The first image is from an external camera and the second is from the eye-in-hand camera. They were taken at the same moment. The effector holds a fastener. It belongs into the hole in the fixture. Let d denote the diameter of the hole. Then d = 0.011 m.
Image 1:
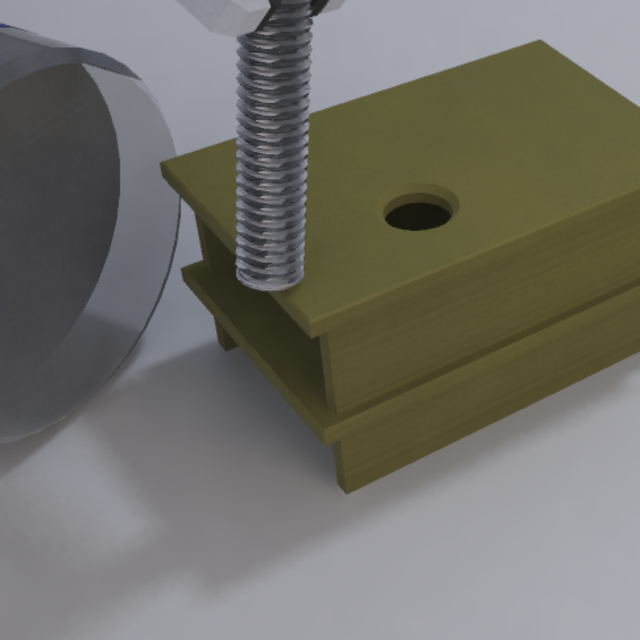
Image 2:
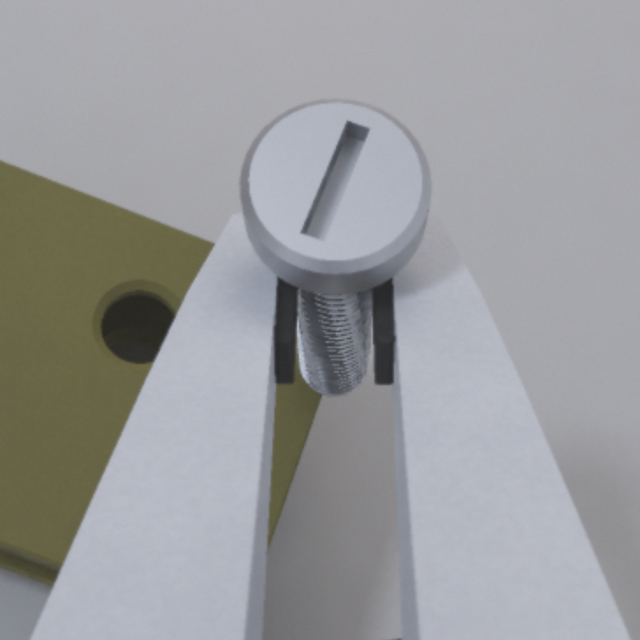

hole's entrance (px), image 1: [417, 206]
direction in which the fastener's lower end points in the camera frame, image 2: [-0.02, 0.36, 0.93]
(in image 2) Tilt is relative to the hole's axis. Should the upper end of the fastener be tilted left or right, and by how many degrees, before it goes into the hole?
Right, 10 degrees
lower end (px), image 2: [334, 364]
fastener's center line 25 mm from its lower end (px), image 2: [334, 308]
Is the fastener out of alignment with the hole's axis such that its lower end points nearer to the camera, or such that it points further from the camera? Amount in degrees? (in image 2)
4 degrees further
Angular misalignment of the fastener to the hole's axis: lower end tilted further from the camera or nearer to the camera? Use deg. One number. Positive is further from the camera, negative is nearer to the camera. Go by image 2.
4
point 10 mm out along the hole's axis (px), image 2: [144, 300]
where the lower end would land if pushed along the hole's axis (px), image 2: [332, 366]
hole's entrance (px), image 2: [140, 324]
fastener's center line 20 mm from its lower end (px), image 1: [272, 151]
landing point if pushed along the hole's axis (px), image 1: [270, 281]
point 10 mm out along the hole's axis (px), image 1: [414, 152]
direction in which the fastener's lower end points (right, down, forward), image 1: [-0.15, 0.86, 0.49]
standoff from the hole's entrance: 1.0 mm
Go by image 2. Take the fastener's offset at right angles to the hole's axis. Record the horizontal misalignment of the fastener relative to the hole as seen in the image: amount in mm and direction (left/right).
27.7 mm right
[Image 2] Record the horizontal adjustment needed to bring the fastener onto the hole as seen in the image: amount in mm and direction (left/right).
27.7 mm left
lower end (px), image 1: [269, 276]
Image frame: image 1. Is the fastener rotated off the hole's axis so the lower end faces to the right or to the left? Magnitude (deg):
8 degrees left
